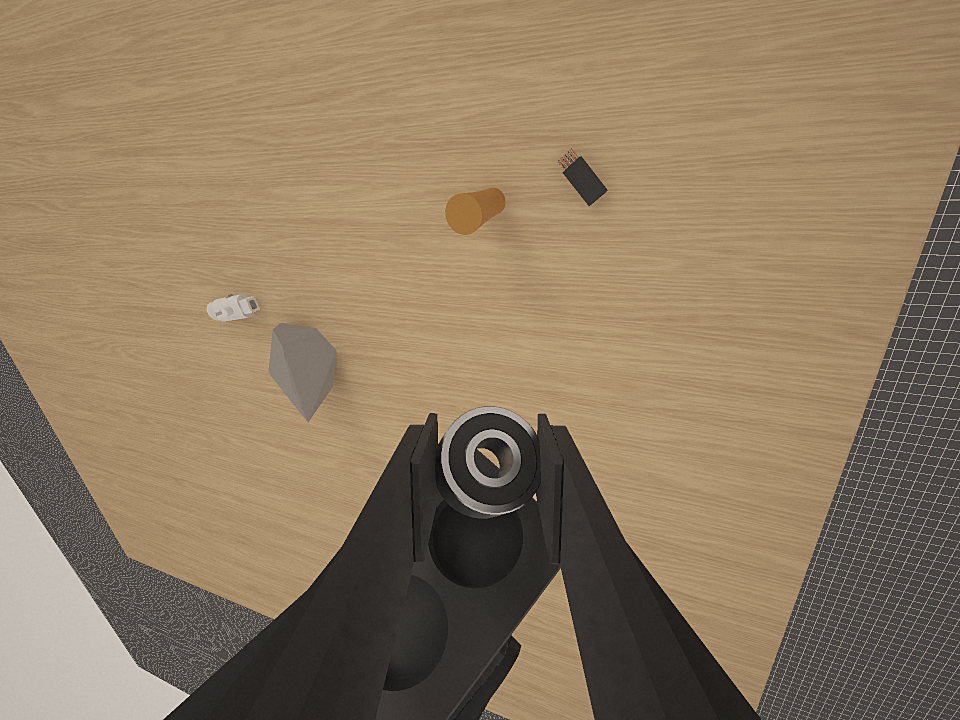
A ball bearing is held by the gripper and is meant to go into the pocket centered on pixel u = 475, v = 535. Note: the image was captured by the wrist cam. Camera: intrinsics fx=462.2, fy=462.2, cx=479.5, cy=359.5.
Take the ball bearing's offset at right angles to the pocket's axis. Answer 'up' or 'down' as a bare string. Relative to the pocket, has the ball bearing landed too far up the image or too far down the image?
up
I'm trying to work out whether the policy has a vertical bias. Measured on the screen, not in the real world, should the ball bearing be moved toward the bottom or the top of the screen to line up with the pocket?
Bottom
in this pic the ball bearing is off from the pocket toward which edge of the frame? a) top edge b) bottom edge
a
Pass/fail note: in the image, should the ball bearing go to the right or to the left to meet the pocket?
To the left
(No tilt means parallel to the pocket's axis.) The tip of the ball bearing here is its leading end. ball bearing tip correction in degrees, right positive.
14
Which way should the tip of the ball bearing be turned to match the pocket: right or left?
Right
